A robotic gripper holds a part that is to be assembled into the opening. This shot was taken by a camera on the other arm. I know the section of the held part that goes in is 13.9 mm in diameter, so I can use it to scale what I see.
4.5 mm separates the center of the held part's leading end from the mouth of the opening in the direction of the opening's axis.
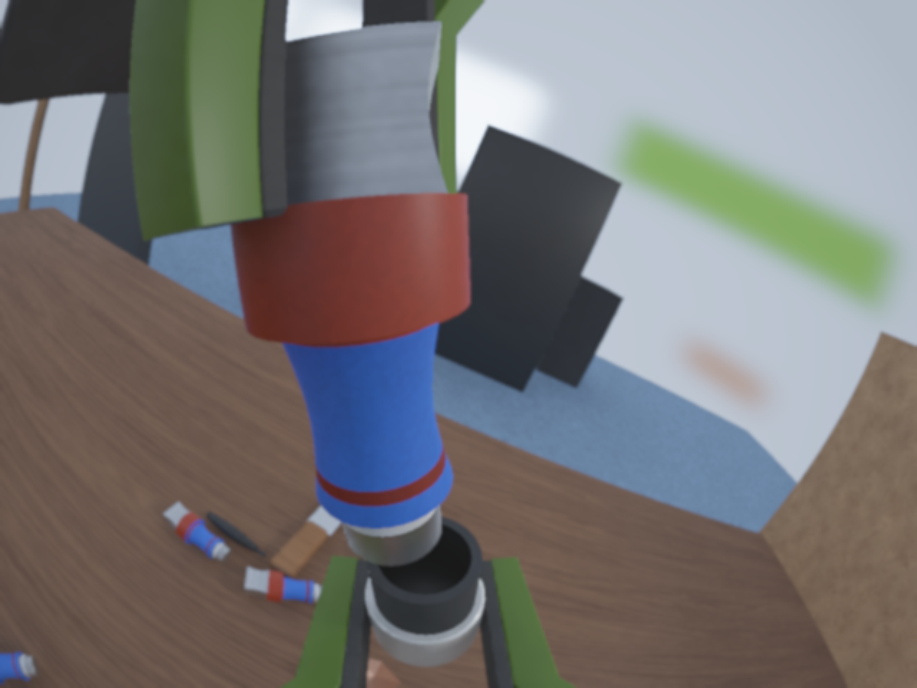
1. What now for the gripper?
Tilt the part's tail end 5° to the right and 3° toward the viewer, pivoting on its tip. Move the part 4.3 mm to the right and 1.5 mm toward the viewer. Then slide it straight in.
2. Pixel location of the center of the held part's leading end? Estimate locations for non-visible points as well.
x=394, y=530
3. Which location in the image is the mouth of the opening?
x=424, y=555
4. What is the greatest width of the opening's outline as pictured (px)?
95 px
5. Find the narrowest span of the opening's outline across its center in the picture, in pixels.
73 px
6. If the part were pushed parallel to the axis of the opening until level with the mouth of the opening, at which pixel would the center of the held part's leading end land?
x=395, y=548
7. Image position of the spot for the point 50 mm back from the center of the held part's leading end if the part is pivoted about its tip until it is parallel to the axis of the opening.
x=386, y=134
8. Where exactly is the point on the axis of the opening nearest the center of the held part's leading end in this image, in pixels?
x=424, y=537
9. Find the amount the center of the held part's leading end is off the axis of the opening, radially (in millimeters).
4.5 mm
